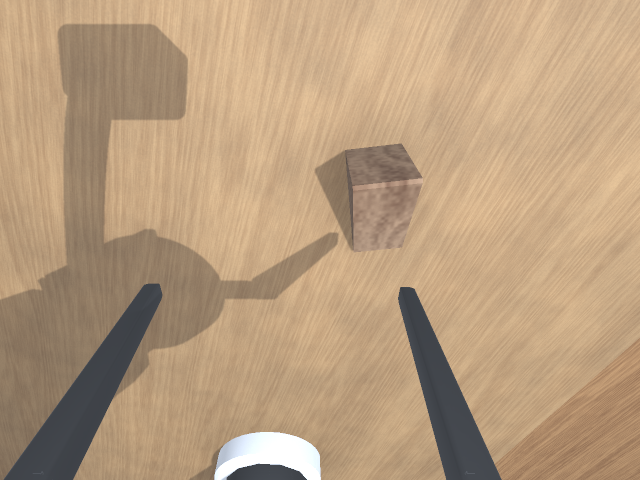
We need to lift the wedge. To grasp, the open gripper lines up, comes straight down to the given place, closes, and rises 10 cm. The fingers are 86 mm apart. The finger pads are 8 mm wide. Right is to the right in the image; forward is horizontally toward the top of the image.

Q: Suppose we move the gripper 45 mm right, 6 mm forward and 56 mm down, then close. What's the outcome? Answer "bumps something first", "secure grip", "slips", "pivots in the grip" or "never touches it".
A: secure grip
